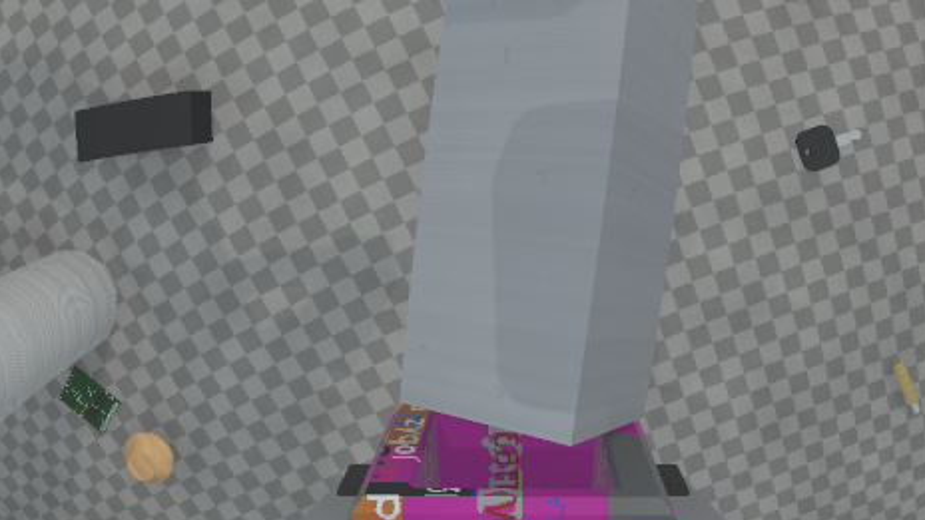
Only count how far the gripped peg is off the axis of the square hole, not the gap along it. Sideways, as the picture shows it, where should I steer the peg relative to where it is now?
Further left

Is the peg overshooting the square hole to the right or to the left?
right

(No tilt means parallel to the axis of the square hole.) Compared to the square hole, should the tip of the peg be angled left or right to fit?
Right.

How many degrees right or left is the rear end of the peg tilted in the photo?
7° right.

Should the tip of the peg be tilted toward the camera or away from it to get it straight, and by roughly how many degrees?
Away from the camera, 10°
